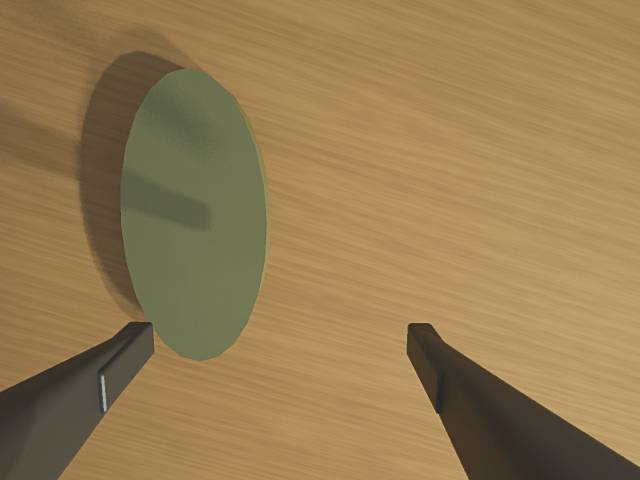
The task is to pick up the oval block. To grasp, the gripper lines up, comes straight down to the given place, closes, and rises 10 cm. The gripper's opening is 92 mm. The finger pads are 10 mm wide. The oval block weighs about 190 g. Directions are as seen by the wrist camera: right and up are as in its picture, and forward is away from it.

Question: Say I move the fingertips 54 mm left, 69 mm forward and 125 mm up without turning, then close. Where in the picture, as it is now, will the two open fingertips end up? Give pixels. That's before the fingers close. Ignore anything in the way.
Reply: (100, 67) and (277, 71)

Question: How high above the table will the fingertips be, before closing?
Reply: 7 mm

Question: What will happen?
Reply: A finger catches its edge, and pushes it aside.
